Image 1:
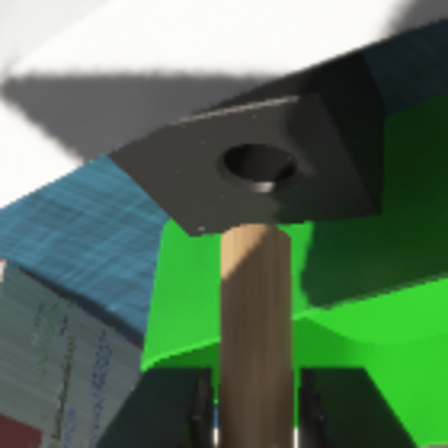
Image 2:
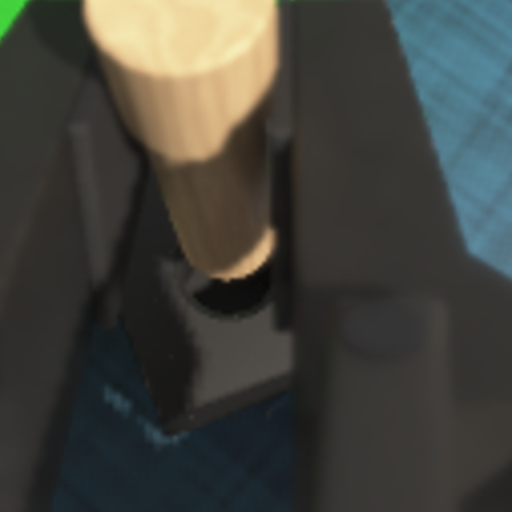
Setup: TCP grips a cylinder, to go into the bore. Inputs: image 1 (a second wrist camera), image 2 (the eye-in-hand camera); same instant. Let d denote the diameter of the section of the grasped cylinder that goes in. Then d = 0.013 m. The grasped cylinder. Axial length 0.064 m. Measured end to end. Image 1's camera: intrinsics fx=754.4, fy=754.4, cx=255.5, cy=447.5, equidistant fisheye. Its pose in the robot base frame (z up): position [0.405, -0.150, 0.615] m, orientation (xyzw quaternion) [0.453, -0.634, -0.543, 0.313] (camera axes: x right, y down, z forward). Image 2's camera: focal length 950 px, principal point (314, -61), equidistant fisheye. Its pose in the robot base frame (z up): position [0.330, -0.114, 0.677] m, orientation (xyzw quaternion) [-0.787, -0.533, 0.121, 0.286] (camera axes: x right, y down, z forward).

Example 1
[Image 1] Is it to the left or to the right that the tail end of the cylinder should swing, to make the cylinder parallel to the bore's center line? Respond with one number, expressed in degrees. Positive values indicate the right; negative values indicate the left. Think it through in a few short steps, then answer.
Tip at (256, 241)
30 mm back along its center line: (256, 397)
If it were straight, that would be at (239, 396)
The difference has a component of 16.7 px to the right
At about 5.85 px/mm, that's 16.7 / 5.85 = 2.9 mm
Its tail end leans asin(2.9 / 30) = 6° that way, so its tip points to the left
So: -6
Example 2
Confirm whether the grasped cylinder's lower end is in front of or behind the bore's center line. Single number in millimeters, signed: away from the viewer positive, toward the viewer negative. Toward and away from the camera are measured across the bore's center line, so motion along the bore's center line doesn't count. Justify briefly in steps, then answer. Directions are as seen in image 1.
Image 1: tip at (256, 241), bore at (259, 169)
Image 2: tip at (226, 234), bore at (228, 267)
Let g be the gap along the axis, d the offset away from image 1's camera, and s the offset to the right in image 1
s ≈ 0.8 mm
In image 1 it looks 13.4 mm out along the axis: 0.83 g + 0.55 d = 13.4
In image 2 it looks 4.6 mm out along the axis: 0.27 g + 0.96 d - 0.04 s = 4.6
Solving: g = 15.9 mm, d = 0.3 mm
So: +0.3
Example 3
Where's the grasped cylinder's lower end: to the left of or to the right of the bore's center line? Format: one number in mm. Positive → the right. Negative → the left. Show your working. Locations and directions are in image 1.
Tip at (256, 241), bore at (259, 169)
Gap along the axis ≈ 15.9 mm
Pushed straight in, it lands at (263, 170)
Its miss has a component of 4.2 px to the right
Scale that way ≈ 5.2 px/mm
Offset = 4.2 / 5.2 = 0.8 mm
So: +0.8
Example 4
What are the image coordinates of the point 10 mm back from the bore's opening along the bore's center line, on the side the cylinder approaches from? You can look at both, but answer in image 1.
(254, 212)
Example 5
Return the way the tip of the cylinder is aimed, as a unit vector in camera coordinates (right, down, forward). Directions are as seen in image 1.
[0.00, -0.98, 0.21]
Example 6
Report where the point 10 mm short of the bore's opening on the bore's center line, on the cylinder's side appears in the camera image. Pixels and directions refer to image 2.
(230, 249)
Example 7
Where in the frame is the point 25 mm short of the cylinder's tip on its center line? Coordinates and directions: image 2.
(212, 168)
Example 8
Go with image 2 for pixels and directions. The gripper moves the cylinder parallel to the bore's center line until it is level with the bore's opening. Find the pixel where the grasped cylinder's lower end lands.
(223, 265)
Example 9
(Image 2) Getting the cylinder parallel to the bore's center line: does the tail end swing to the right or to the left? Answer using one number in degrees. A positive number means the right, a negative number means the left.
+5
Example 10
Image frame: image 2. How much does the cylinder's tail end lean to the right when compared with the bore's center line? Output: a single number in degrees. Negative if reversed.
-5
